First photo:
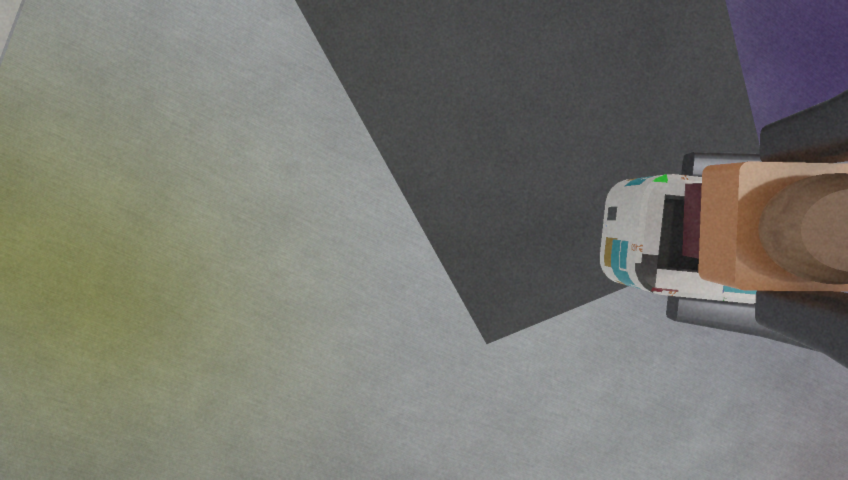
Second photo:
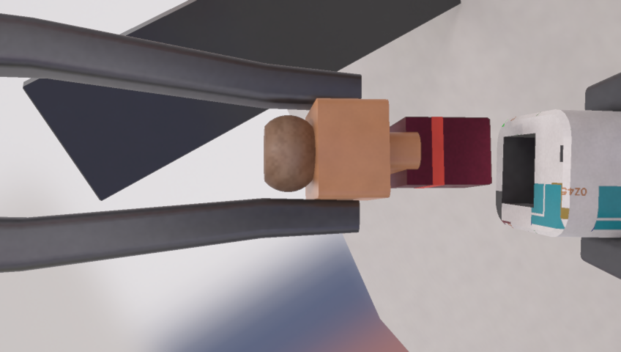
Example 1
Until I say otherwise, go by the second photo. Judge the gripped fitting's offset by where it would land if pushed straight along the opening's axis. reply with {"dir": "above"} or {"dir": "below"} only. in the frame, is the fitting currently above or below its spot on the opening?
{"dir": "above"}
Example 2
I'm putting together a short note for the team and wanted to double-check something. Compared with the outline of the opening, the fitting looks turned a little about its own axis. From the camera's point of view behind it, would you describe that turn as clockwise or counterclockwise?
Counterclockwise
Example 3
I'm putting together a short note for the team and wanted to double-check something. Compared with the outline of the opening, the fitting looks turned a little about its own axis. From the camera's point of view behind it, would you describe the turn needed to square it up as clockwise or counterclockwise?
Clockwise
